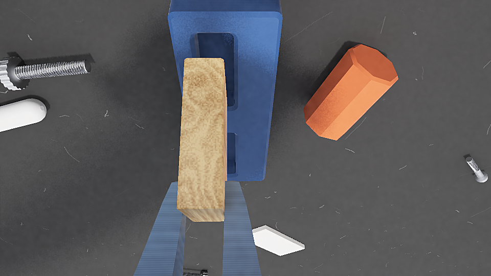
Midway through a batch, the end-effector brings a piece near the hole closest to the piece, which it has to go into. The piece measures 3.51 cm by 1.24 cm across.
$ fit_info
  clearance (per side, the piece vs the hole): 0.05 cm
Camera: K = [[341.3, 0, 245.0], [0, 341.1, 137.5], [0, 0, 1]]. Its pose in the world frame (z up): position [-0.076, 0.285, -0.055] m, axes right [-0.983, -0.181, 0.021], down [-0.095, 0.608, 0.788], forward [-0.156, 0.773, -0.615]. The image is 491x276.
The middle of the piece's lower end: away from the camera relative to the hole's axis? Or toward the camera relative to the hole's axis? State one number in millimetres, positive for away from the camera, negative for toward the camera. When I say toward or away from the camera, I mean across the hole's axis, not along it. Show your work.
Leading end at (208, 84), hole at (216, 76)
Gap along the axis ≈ 6.9 mm
Pushed straight in, it lands at (209, 71)
Its miss has a component of 4.2 px toward the camera
Scale that way ≈ 2.03 px/mm
Offset = 4.2 / 2.03 = 2.1 mm
Answer: -2.1

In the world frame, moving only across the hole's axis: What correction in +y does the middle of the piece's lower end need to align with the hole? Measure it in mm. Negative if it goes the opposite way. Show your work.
Move right ≈ 2.7 mm, along [-1.00, -0.07, 0.00]
Move away from the camera ≈ 2.1 mm, along [-0.07, 1.00, 0.00]
y: 2.7 × -0.07 + 2.1 × 1.0 = 1.9 mm
Answer: 1.9

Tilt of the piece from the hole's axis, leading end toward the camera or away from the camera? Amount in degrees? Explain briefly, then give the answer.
Leading end at (208, 84)
30 mm back along its center line: (206, 165)
If it were straight, that would be at (204, 152)
The difference has a component of 17.0 px away from the camera
At about 1.78 px/mm, that's 17.0 / 1.78 = 9.6 mm
Its rear end leans asin(9.6 / 30) = 19° that way, so its leading end points toward the camera
Answer: toward, 19°

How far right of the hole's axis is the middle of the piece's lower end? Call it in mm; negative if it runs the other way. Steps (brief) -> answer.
Leading end at (208, 84), hole at (216, 76)
Gap along the axis ≈ 6.9 mm
Pushed straight in, it lands at (209, 71)
Its miss has a component of 7.3 px left
Scale that way ≈ 2.68 px/mm
Offset = 7.3 / 2.68 = 2.7 mm
Answer: -2.7

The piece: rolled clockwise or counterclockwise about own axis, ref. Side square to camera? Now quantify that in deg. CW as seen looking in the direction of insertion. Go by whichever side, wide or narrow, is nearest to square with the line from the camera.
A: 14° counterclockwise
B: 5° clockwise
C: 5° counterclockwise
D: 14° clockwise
C

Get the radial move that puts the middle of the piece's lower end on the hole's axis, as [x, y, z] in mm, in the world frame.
[-2.8, 1.9, 0.0]

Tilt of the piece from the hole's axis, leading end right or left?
left

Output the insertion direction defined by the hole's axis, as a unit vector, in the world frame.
[0.00, 0.00, -1.00]
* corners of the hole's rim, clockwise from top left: (193, 35), (233, 35), (234, 108), (202, 109)
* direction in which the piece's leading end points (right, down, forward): [-0.01, -0.94, 0.33]
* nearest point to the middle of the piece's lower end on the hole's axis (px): (215, 89)
